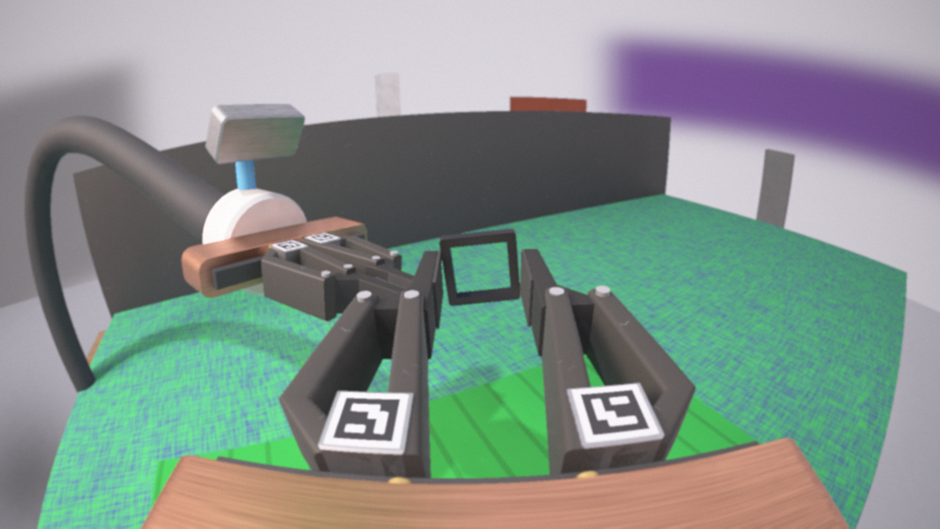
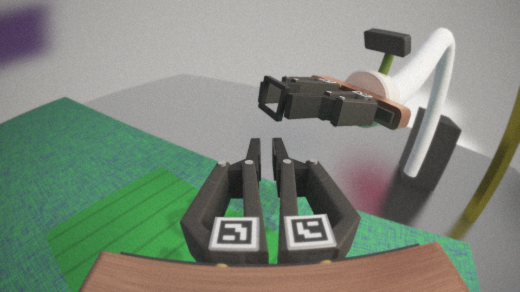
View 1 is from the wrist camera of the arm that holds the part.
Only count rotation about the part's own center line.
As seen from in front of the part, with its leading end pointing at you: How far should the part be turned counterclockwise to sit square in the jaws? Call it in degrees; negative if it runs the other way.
5

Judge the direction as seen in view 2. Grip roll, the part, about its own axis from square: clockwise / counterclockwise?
Clockwise

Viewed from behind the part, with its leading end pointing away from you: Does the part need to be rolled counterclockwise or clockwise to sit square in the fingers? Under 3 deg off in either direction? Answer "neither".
Clockwise
